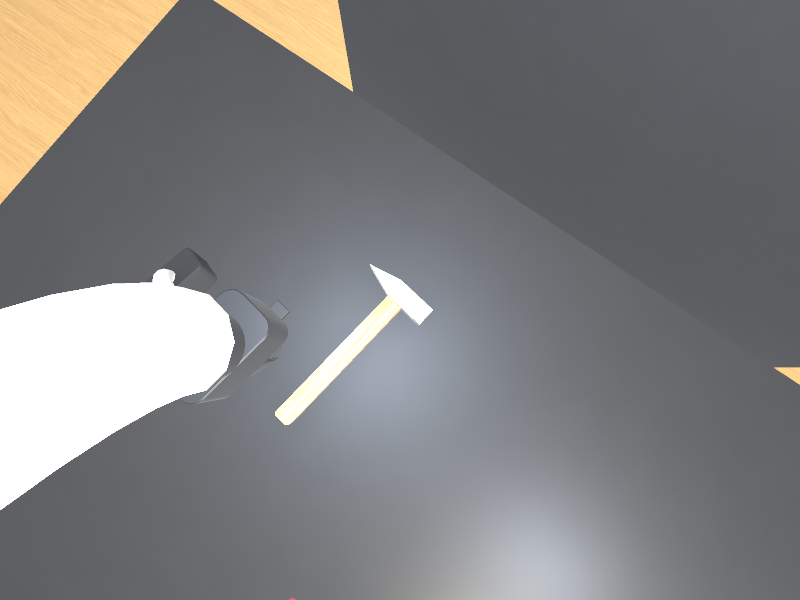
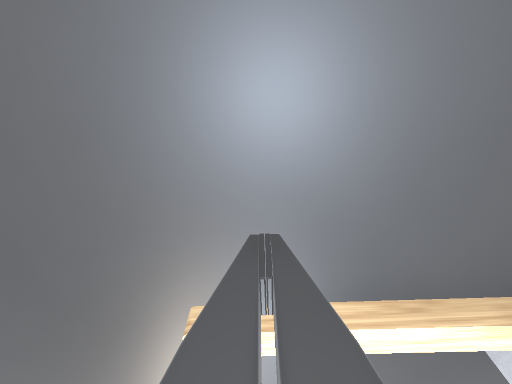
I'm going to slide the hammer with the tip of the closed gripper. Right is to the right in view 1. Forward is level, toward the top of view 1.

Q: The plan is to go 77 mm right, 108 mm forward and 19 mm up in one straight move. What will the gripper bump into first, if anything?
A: Nothing
